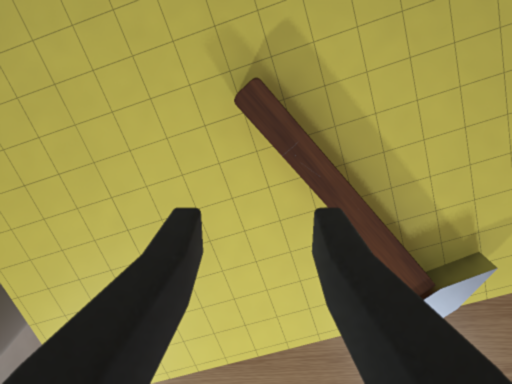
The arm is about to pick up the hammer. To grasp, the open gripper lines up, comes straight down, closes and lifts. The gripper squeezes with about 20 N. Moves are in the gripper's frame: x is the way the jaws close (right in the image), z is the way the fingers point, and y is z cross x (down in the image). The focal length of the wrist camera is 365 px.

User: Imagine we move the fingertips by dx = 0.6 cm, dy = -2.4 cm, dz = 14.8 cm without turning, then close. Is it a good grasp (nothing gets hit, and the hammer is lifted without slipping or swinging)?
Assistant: No
